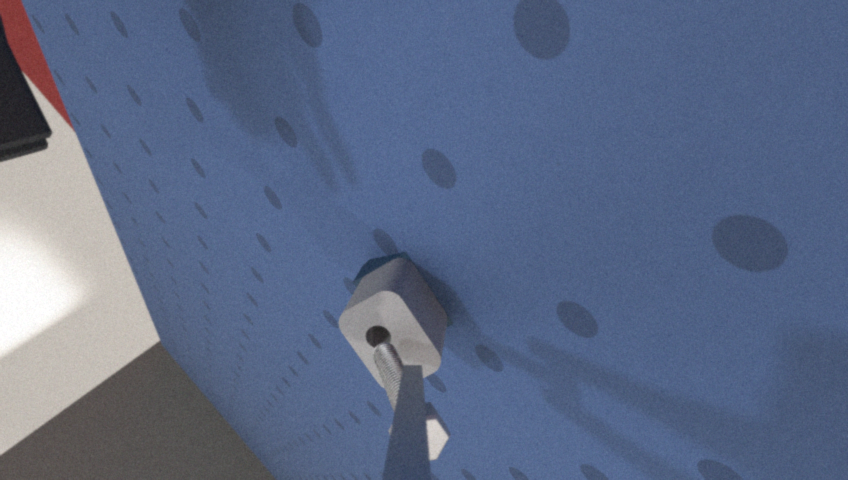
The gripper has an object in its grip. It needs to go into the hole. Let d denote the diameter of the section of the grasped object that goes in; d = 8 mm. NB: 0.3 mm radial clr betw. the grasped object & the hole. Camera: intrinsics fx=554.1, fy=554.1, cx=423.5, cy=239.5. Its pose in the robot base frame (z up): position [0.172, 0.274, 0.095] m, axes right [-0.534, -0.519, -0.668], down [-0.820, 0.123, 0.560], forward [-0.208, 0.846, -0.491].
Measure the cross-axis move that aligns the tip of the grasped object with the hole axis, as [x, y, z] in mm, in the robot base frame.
[3.2, 1.3, 1.3]
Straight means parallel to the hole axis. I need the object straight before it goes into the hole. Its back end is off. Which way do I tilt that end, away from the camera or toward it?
Away from the camera.
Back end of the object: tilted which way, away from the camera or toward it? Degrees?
Toward the camera, 11°
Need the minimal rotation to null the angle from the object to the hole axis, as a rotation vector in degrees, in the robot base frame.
[-20, 6, 6]
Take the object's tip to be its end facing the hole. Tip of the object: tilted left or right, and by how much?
Left by 19°
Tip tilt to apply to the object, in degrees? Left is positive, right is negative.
-19°
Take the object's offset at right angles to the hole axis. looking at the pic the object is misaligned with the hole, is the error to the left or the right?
to the right
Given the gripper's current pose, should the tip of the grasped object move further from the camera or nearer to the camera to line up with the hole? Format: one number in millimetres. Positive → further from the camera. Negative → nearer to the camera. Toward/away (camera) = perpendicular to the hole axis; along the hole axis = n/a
-0.5
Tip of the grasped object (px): (384, 353)
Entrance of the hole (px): (378, 337)
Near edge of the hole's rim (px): (382, 326)
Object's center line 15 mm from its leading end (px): (394, 375)
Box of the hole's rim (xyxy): [365, 325, 391, 348]
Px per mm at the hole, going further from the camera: 2.6
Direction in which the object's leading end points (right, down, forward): [-0.26, -0.24, 0.94]
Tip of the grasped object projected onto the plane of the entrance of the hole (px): (388, 342)
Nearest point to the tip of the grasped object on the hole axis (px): (374, 347)
